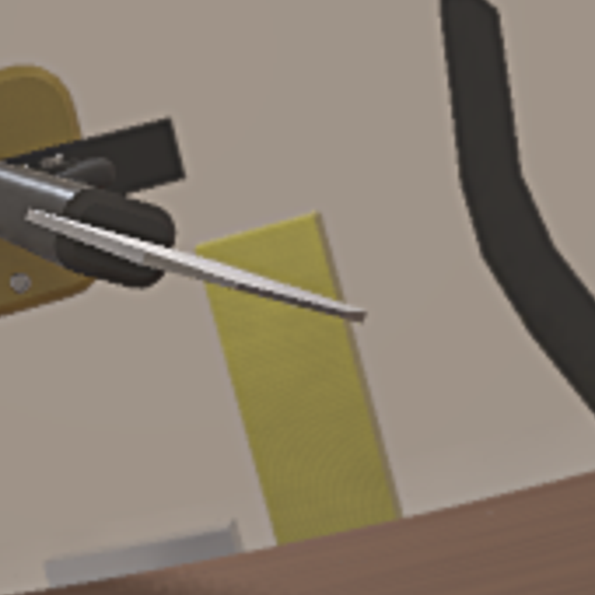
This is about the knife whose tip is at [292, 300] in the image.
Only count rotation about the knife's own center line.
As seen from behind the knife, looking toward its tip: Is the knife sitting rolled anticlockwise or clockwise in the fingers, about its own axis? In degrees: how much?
30° anticlockwise
